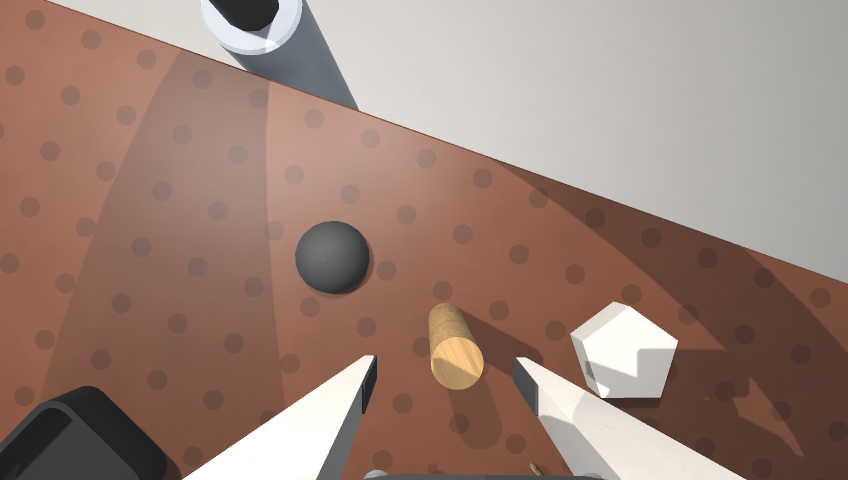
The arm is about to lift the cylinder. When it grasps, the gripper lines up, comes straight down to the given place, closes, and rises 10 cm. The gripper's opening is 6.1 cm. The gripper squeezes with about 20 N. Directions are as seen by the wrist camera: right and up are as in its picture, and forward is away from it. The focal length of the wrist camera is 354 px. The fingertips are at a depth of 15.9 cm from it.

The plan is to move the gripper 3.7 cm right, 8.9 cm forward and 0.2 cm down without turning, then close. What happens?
A finger hits the cylinder on the way in.

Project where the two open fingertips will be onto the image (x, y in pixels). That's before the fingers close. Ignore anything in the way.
[447, 325] and [534, 326]

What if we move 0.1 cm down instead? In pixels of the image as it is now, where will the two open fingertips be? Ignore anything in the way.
[377, 368] and [513, 370]

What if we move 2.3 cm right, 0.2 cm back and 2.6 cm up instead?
[428, 309] and [565, 311]

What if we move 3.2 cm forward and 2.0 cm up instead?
[385, 308] and [497, 309]

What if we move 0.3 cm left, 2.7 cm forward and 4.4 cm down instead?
[378, 431] and [494, 433]

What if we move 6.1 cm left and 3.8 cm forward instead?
[276, 342] and [385, 343]

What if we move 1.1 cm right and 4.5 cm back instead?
[392, 417] and [581, 419]

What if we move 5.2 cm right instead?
[492, 366] and [628, 368]

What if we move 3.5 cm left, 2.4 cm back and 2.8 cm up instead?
[277, 317] and [437, 319]
